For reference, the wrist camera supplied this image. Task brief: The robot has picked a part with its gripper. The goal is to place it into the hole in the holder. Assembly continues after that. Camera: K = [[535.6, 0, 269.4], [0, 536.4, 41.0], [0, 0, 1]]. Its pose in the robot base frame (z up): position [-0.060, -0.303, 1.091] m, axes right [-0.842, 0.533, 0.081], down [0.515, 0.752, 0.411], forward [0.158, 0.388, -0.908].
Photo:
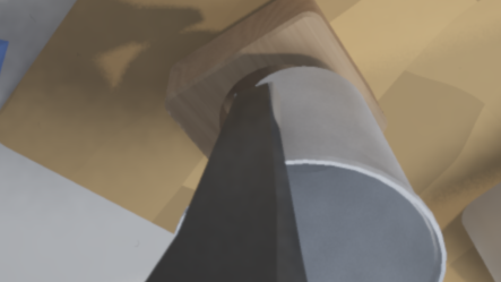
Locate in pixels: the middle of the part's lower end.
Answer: (304, 122)
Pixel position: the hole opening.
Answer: (281, 120)
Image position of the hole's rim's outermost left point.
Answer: (220, 133)
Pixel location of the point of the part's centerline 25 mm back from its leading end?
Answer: (305, 165)
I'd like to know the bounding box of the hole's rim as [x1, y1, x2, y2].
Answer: [219, 64, 342, 170]
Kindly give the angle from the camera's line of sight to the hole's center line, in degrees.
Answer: 33 degrees
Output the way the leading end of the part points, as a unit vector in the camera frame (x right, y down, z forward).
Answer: [0.05, -0.45, 0.89]
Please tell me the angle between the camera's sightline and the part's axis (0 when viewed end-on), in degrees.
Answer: 35 degrees
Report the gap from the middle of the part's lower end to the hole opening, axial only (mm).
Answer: 14.1 mm
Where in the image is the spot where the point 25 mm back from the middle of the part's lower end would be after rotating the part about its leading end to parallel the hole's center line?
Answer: (314, 163)
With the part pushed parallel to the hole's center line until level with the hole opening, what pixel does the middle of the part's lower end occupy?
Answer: (299, 103)
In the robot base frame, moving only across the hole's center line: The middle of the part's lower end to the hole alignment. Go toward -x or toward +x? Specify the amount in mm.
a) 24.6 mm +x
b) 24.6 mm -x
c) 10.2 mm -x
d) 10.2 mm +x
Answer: d
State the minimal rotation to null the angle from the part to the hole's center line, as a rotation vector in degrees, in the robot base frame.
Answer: [-2, -7, 0]
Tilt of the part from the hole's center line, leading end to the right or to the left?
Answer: Right
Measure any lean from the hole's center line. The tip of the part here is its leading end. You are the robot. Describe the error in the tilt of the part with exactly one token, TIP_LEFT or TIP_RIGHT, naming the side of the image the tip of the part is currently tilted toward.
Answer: TIP_RIGHT
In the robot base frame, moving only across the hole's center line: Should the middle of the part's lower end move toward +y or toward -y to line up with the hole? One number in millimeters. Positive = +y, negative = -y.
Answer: +2.5
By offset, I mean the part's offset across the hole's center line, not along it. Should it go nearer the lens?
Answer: No
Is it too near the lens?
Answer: Yes
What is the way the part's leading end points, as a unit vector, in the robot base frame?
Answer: [-0.13, 0.04, -0.99]
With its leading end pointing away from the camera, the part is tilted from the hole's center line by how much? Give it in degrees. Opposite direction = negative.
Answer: -1
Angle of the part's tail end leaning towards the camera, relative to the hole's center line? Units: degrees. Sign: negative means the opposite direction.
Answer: -1
